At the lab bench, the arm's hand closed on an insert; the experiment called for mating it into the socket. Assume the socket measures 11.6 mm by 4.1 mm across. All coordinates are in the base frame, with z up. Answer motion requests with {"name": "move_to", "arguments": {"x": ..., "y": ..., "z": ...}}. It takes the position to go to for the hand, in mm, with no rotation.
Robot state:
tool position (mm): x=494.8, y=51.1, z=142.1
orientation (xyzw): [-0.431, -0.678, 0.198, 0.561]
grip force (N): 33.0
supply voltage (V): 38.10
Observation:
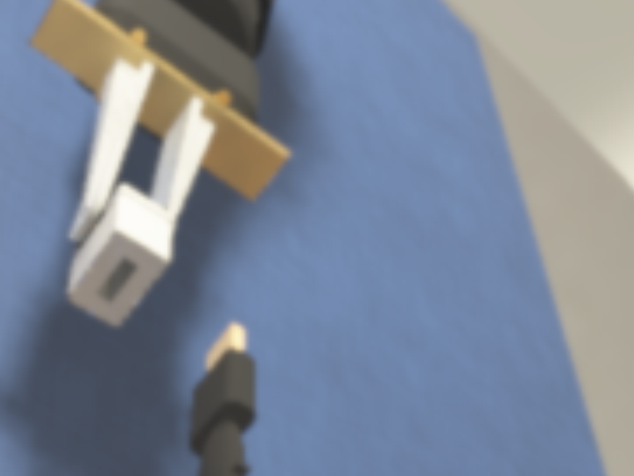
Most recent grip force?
33.0 N
